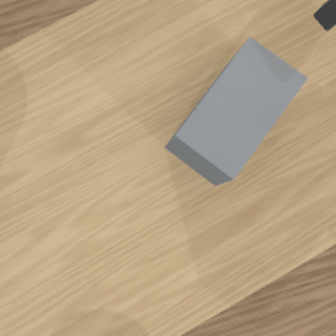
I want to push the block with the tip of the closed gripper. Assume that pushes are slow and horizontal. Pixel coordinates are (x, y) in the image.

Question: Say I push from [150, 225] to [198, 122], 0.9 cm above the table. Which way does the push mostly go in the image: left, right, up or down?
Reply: up

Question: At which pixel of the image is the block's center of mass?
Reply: [231, 115]

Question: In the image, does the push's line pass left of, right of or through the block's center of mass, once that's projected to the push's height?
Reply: Left of it

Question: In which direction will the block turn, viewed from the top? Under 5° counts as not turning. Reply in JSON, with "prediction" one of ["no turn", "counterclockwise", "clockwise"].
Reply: {"prediction": "clockwise"}
